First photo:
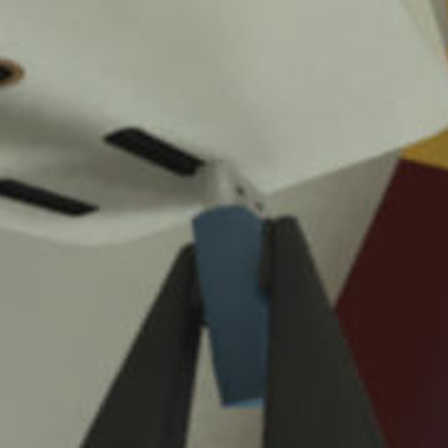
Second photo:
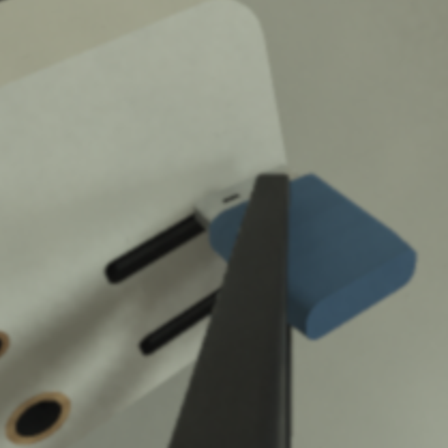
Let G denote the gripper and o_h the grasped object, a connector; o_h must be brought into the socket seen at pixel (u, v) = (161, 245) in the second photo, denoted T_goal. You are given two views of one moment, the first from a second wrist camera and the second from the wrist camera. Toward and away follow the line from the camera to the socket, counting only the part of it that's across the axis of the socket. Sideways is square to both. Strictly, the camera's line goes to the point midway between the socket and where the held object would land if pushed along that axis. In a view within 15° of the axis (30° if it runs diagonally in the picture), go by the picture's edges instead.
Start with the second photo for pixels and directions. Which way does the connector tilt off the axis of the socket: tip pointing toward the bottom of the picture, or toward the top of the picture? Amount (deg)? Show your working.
Tip at x=242, y=191
30 mm back along its center line: x=334, y=268
If it were straight, that would be at x=335, y=265
The difference has a component of 2.8 px toward the bottom of the picture
At about 5.57 px/mm, that's 2.8 / 5.57 = 0.5 mm
Its tail end leans asin(0.5 / 30) = 1° that way, so its tip points toward the top of the picture
=> up, 1 degree
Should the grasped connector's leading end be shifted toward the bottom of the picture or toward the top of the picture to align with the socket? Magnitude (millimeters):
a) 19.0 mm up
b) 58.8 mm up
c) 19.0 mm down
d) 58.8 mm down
c
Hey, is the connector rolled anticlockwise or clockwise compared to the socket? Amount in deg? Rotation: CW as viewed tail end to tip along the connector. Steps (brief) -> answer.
Across its tip, its midline runs from x=193, y=212 to x=287, y=171
Matched to the socket, that would run from x=195, y=218 to x=286, y=165
So it's rolled about 8° clockwise
=> clockwise, 8 degrees
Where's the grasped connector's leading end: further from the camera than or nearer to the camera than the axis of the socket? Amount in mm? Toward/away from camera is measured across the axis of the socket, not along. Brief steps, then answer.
The second photo: tip at x=242, y=191, socket at x=161, y=245
The first photo: tip at x=232, y=182, socket at x=161, y=154
Let g be the gap along the axis, d the offset away from the second photo's camera, and s the offset downward in the second photo
s ≈ -19.0 mm
In the second photo it looks 3.3 mm out along the axis: 0.69 g + 0.72 d + 0.07 s = 3.3
In the first photo it looks 6.7 mm out along the axis: 0.92 g + 0.31 d - 0.24 s = 6.7
Solving: g = 0.2 mm, d = 6.2 mm
=> further, 6.2 mm
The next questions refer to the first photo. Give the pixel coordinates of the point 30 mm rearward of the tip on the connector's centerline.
x=261, y=352
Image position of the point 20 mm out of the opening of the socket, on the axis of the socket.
x=182, y=280
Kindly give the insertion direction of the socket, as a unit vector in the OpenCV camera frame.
[-0.20, -0.93, 0.31]
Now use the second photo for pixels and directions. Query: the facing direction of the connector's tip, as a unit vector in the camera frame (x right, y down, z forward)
[-0.63, -0.45, 0.63]
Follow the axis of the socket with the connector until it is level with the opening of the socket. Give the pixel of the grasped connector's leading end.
x=241, y=190
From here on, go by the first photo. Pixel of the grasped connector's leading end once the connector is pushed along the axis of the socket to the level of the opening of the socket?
x=232, y=180
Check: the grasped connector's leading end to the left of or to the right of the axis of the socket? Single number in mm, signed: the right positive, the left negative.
10.5
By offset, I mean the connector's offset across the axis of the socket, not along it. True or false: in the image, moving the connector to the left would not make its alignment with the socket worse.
True
